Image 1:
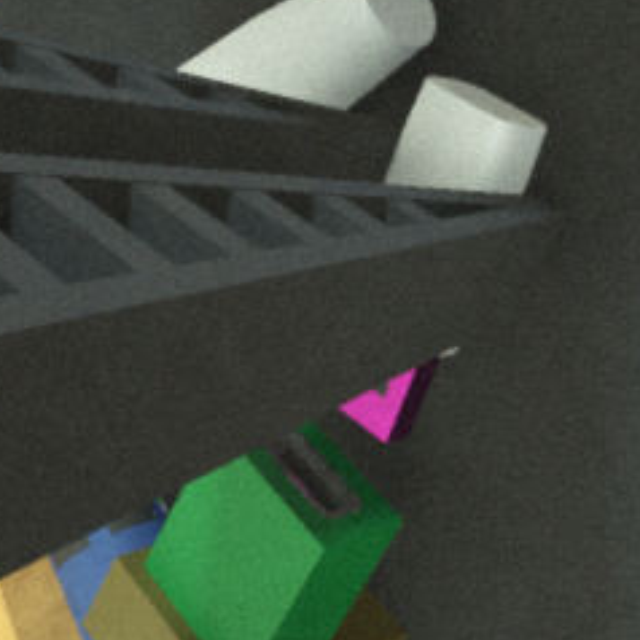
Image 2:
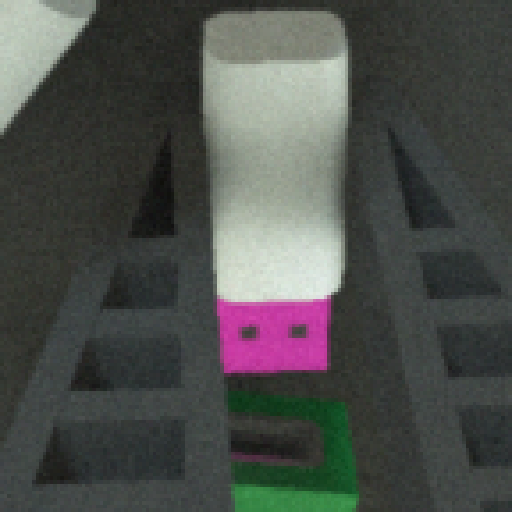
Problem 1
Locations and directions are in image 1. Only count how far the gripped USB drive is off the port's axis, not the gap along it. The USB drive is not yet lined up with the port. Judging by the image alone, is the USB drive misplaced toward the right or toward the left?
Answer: Toward the right
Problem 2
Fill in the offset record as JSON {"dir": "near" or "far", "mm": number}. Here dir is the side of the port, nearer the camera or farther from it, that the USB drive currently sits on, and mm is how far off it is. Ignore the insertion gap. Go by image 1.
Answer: {"dir": "far", "mm": 3.2}
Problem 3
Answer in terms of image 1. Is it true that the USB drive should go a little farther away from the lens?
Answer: No
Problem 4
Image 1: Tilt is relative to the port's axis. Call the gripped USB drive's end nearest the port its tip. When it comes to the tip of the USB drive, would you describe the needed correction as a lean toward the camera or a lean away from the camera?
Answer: Away
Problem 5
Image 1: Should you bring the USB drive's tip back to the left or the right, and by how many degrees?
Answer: The left, 7.4°
